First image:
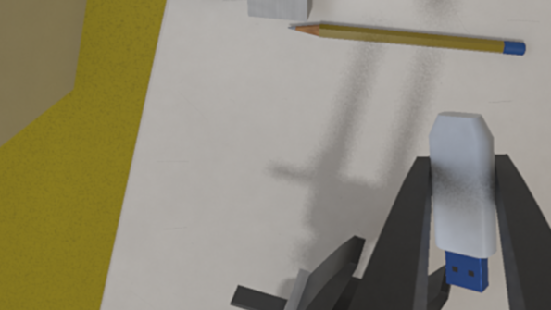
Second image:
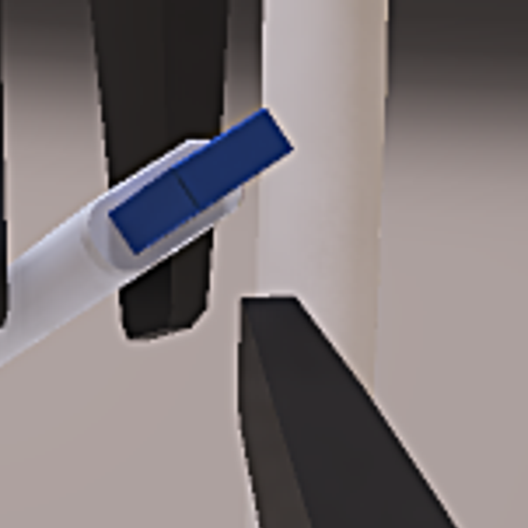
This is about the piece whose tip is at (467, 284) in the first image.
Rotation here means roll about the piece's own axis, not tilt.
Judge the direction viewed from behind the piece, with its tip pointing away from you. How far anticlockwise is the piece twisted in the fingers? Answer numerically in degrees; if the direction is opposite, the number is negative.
-30
